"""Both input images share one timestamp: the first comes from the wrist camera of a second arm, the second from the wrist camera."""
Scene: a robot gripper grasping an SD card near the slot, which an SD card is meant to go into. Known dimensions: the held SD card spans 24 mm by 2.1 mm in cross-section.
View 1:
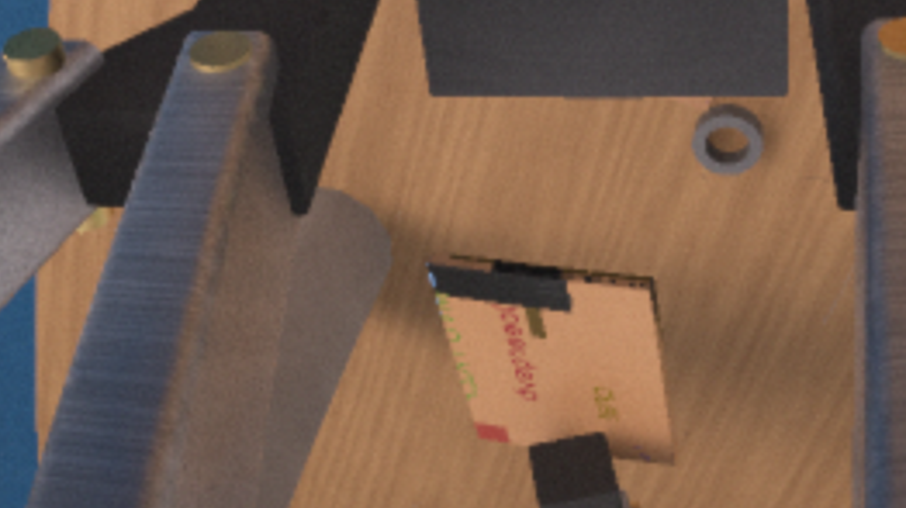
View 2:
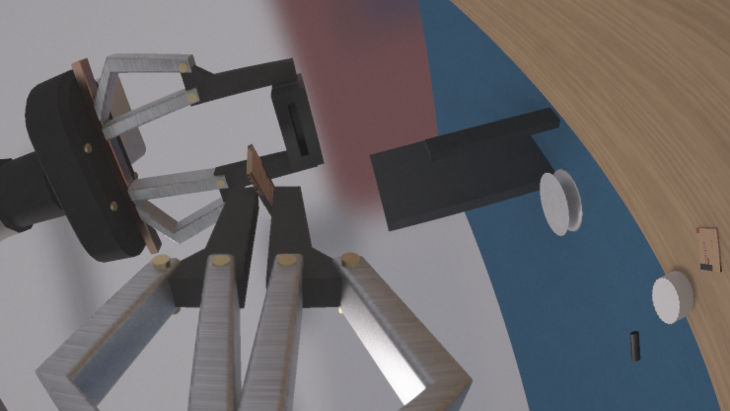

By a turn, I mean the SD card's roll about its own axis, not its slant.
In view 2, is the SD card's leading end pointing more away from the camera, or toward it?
away
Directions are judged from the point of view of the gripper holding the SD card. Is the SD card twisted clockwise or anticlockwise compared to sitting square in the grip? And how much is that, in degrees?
anticlockwise, 23.9°
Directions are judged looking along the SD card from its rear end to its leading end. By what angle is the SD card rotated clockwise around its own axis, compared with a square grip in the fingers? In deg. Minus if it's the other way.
-23.9
